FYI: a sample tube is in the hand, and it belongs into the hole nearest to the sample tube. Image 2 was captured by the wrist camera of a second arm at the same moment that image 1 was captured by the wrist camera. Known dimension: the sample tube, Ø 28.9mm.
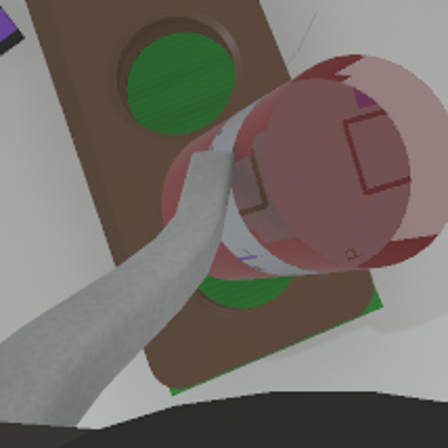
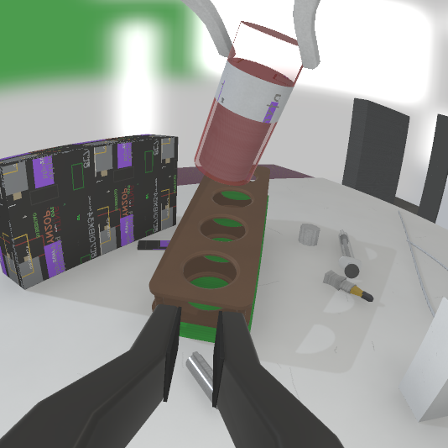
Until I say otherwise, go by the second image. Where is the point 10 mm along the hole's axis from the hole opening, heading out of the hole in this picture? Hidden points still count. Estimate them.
x=210, y=254
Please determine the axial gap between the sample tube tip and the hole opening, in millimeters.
60.5 mm
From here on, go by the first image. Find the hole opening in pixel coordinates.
x=238, y=243
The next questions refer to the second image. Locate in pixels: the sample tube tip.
x=222, y=168
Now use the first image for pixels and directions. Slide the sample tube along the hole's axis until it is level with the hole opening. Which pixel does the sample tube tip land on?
x=248, y=221
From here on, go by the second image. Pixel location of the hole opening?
x=209, y=268
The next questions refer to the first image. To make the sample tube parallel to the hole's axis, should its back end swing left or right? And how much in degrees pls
left, 18.6 deg
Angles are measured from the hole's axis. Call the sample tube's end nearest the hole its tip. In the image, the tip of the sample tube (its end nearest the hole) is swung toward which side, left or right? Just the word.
left
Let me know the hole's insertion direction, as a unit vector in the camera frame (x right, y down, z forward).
[0.03, 0.30, 0.95]
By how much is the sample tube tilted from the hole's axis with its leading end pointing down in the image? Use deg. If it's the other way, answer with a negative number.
0.9
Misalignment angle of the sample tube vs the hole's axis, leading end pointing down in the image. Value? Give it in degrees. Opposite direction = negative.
0.9
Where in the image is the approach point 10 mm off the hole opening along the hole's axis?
x=236, y=241
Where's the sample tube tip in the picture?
x=233, y=203
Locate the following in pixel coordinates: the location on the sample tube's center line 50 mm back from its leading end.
x=317, y=174
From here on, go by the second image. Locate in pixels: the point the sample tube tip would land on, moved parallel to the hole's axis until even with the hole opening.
x=218, y=265
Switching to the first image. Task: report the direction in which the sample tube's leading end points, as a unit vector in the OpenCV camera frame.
[-0.29, 0.30, 0.91]
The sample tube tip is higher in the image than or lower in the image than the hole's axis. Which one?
higher
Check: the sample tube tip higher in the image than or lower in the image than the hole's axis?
higher
